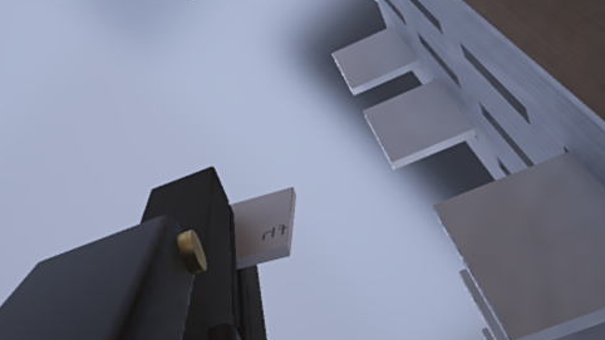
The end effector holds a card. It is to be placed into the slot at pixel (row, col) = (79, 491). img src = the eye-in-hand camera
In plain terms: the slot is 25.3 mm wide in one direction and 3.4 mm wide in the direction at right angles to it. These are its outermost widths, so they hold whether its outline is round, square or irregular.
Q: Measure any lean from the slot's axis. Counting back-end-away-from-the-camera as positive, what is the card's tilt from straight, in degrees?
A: 5 degrees
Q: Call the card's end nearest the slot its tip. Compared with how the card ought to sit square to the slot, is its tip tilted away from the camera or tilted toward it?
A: Toward it
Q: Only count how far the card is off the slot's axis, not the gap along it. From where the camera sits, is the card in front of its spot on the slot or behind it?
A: behind
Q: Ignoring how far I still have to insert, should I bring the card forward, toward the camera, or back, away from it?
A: I should bring it forward.
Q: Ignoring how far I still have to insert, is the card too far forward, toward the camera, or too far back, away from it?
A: It's too far back.
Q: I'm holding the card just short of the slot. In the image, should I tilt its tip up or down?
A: Up
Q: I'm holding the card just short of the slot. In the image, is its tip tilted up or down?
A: Down
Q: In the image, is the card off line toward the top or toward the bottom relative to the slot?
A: Toward the bottom
